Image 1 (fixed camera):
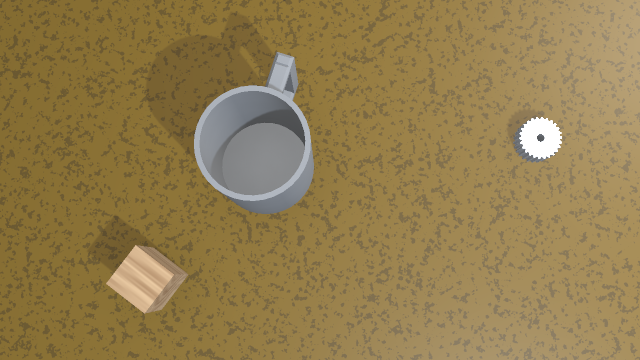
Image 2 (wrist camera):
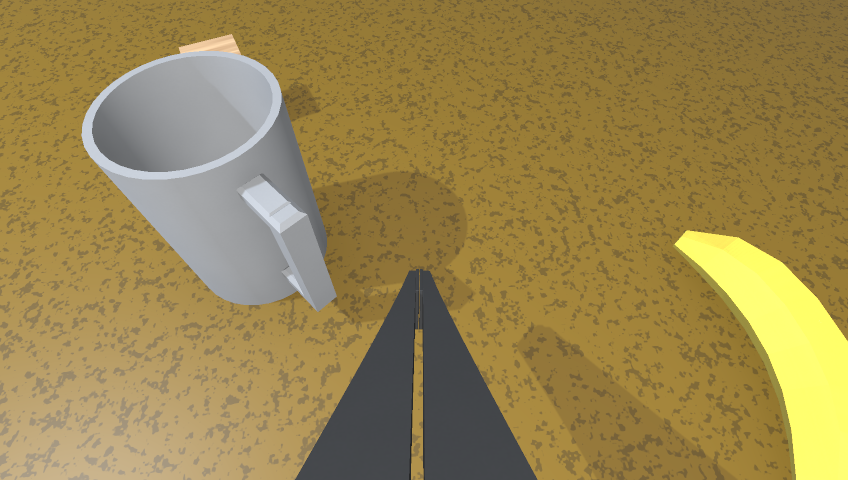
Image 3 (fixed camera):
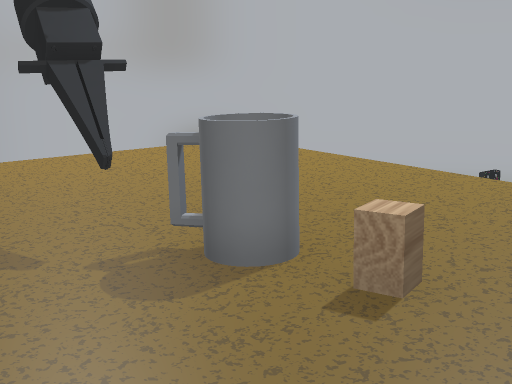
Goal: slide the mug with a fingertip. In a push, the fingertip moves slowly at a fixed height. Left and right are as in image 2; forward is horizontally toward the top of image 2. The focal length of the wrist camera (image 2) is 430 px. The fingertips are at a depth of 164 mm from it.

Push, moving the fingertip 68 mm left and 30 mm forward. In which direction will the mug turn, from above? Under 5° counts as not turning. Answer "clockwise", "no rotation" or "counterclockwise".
clockwise

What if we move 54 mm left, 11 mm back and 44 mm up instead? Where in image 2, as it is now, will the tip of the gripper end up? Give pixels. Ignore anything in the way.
(226, 252)

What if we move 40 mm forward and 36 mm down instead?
(419, 248)
